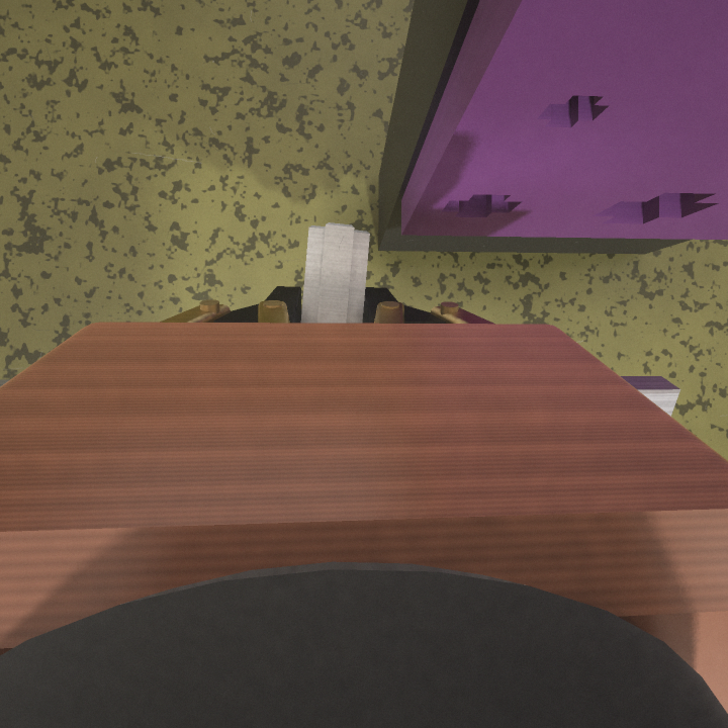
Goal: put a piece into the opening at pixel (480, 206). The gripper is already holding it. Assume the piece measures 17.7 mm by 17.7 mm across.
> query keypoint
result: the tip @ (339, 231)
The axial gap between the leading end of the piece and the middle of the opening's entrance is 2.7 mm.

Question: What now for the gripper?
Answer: Tilt the piece's tail end 5° to the right, pivoting on its tip. Shift the piece 39.4 mm to the right and 11.1 mm nearer to the camera. Then guide it straight in.
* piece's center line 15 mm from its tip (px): (335, 281)
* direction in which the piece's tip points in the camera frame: [0.08, -1.00, 0.00]
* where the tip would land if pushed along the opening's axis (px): (339, 222)
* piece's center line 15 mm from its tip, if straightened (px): (339, 281)
